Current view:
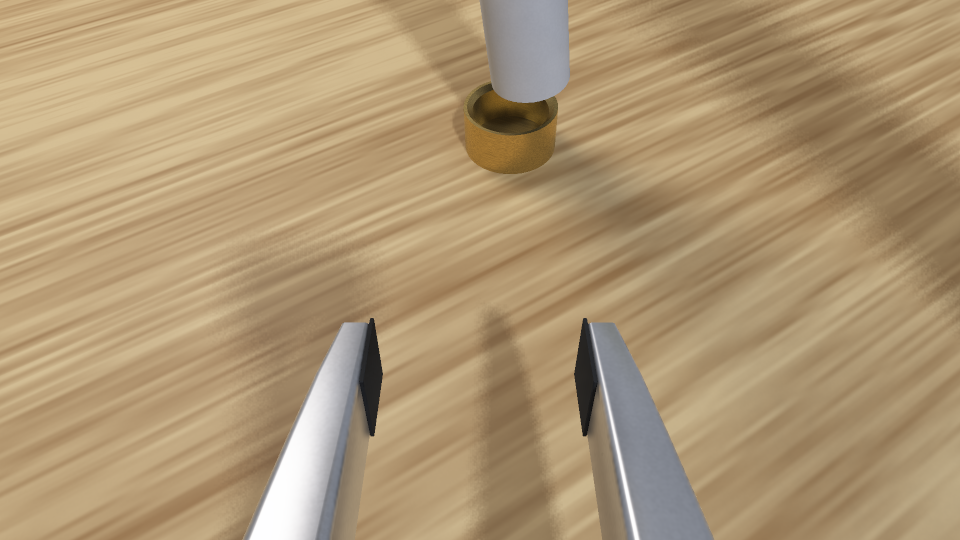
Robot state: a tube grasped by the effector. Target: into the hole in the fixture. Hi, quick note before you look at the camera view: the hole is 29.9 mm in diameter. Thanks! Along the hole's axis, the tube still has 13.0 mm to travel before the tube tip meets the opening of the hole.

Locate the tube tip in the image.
(530, 77)
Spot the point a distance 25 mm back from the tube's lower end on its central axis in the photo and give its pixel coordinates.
(525, 15)
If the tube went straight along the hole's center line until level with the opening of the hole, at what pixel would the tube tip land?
(529, 107)
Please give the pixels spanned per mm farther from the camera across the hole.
1.6
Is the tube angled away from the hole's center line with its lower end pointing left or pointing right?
Right
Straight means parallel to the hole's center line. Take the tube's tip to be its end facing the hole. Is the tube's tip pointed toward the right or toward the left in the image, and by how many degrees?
Toward the right, 6.4°
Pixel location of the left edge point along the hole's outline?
(472, 104)
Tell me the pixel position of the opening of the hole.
(510, 105)
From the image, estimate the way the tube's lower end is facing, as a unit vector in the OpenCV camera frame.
[0.14, 0.60, 0.79]
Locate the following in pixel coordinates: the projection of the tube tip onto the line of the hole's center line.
(511, 76)
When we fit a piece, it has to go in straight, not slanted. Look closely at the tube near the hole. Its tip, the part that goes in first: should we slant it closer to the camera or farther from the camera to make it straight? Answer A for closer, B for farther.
A
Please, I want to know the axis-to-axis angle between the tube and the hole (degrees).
6.8 degrees
